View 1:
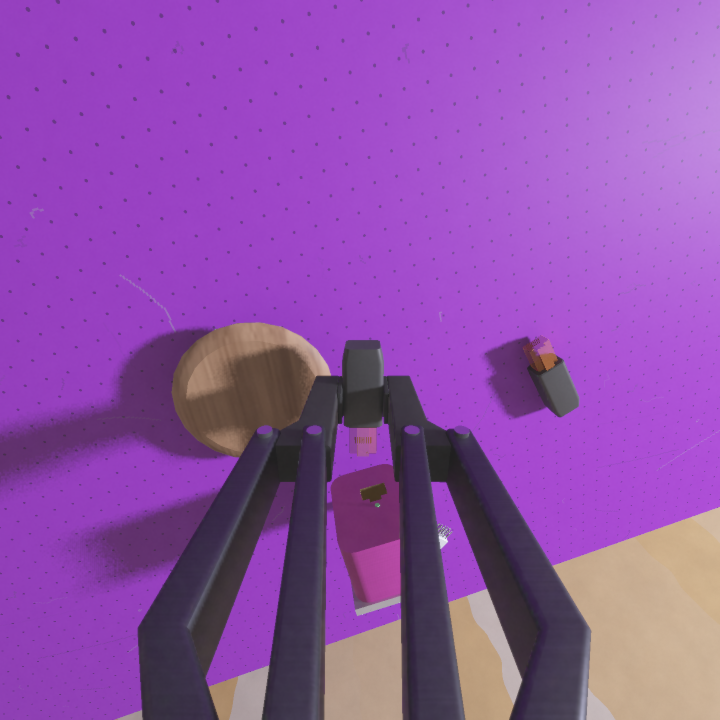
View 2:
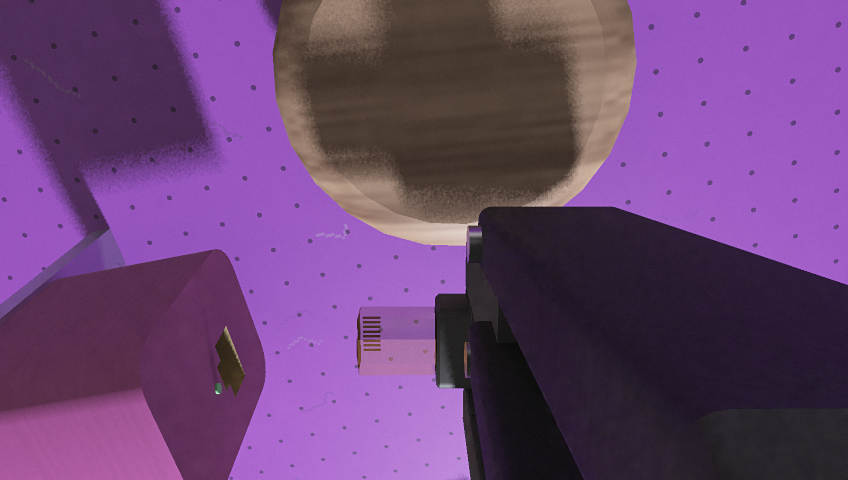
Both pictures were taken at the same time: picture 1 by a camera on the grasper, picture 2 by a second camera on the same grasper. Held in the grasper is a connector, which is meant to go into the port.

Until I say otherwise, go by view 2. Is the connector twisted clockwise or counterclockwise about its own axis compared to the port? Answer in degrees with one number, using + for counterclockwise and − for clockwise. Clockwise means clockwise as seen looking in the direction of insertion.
-10

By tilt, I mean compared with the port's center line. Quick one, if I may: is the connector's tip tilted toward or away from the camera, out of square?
Toward

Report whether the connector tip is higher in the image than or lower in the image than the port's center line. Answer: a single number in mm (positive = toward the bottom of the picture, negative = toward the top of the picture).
0.2
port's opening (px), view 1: (373, 491)
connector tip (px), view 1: (363, 448)
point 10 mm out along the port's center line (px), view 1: (369, 475)
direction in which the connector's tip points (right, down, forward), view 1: [0.00, 0.92, 0.40]
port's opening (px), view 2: (230, 361)
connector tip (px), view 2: (359, 340)
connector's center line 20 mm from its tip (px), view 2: (461, 340)
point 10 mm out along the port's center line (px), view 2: (279, 353)
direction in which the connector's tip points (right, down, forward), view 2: [-1.00, 0.00, -0.01]
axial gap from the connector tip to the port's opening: 26.2 mm
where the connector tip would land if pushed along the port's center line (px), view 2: (231, 362)
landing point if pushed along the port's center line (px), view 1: (373, 491)

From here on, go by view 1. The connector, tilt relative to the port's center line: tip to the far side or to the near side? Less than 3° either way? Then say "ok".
ok
